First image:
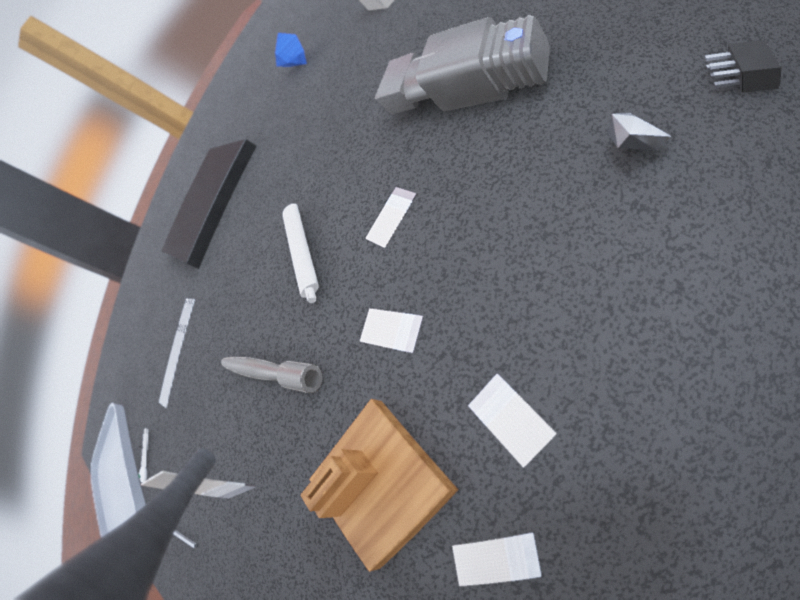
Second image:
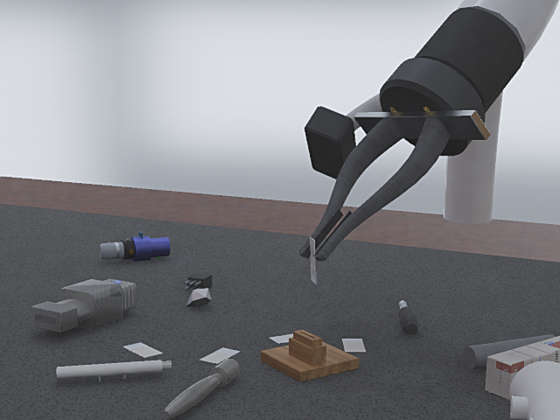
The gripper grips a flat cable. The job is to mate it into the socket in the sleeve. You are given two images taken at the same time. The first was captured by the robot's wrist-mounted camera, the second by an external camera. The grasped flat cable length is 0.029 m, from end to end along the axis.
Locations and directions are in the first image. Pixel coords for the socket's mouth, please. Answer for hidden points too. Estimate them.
(319, 484)
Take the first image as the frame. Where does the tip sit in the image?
(241, 492)
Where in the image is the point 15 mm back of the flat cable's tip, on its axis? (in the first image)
(197, 486)
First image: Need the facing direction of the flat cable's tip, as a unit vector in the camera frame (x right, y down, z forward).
[0.56, 0.38, 0.73]
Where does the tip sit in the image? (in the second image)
(313, 282)
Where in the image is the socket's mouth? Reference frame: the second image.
(307, 334)
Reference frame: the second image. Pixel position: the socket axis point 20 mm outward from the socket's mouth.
(308, 305)
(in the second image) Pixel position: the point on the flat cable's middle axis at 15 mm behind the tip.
(312, 259)
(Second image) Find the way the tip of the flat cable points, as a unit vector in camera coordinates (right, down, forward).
[0.04, 0.99, 0.13]
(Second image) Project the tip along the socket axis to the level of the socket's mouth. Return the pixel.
(312, 333)
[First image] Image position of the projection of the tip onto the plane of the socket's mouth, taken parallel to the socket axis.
(326, 493)
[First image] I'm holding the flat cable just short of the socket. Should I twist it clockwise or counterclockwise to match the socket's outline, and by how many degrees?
Counterclockwise, 24 degrees.
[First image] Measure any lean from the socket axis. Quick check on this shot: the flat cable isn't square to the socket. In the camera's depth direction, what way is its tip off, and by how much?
Away from the camera, 2°
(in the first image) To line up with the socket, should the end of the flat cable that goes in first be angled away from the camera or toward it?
toward
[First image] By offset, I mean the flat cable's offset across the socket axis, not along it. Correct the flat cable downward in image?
No
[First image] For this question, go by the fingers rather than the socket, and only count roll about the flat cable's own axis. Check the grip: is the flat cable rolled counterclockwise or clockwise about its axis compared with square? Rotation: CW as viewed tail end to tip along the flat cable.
clockwise
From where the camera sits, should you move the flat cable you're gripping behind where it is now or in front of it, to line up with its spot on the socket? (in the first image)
Behind
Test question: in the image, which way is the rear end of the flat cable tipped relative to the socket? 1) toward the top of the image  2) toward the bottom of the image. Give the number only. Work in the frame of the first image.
1
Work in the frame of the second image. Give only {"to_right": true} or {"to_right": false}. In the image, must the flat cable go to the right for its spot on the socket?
{"to_right": false}
